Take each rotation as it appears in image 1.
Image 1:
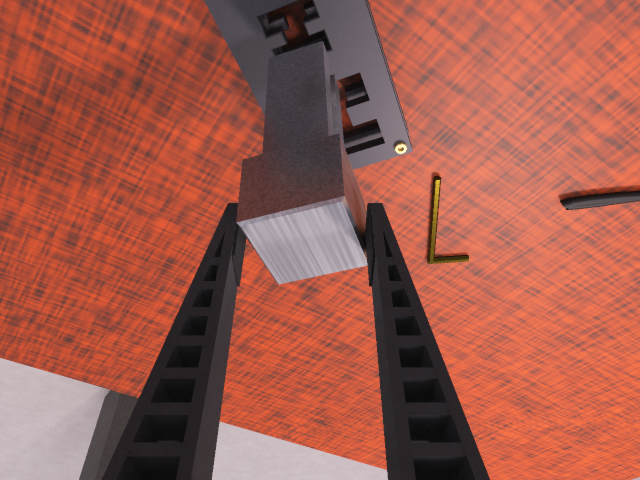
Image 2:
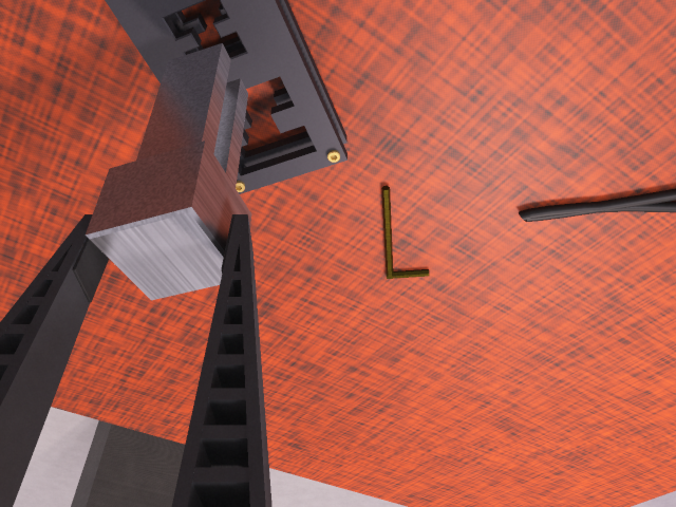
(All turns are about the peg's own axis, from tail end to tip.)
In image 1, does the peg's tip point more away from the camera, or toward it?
away
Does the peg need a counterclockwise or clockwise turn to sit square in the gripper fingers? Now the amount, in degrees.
clockwise, 17.8°
